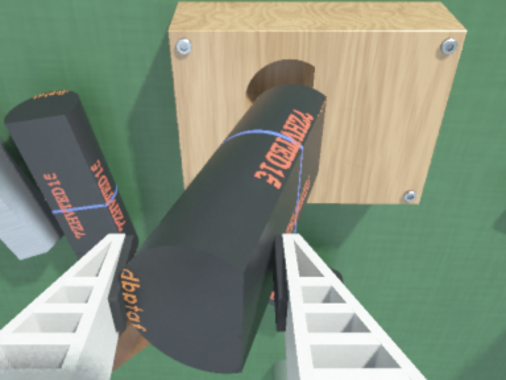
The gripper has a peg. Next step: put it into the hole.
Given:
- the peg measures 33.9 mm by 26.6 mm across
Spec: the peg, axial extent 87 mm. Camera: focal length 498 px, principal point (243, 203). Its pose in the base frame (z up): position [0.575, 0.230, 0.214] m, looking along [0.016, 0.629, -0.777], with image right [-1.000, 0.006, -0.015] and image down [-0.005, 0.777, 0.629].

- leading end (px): (294, 132)
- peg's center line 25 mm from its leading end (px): (275, 167)
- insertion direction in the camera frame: [0.02, -0.63, 0.78]
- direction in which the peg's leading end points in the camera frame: [0.30, -0.53, 0.79]
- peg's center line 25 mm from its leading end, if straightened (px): (299, 175)
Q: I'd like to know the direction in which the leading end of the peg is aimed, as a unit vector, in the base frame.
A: [-0.29, 0.09, -0.95]
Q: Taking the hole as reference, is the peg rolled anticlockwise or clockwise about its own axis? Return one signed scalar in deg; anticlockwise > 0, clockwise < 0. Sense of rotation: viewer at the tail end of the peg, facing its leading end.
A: -0.3
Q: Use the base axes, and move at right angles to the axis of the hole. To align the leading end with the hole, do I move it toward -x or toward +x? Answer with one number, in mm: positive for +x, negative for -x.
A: 0.0
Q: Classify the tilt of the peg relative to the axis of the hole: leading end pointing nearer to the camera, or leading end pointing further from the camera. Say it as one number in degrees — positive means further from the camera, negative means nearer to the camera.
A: 8.1
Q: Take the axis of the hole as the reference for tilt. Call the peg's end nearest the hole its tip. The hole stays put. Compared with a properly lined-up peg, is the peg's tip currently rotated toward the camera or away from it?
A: The tip is rotated 8.1° away from the camera.
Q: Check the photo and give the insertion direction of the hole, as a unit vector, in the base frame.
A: [0.00, 0.00, -1.00]
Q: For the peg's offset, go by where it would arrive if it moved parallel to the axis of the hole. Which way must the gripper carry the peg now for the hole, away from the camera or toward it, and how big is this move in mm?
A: Away from the camera, 6.0 mm.
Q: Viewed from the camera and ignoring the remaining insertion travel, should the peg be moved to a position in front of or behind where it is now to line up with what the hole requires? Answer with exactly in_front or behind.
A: behind
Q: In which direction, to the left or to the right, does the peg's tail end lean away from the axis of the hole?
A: left
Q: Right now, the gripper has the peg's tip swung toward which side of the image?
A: Right
